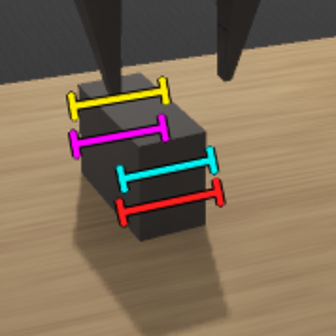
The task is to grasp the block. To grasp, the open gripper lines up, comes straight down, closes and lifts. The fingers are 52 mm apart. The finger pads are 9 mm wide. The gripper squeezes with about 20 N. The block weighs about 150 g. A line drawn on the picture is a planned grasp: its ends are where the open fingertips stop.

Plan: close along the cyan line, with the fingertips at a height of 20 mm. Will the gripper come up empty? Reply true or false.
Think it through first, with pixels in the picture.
Open fingertips: [122, 179] and [212, 160]
Way in: a finger hits the block at [123, 123].
Answer: true
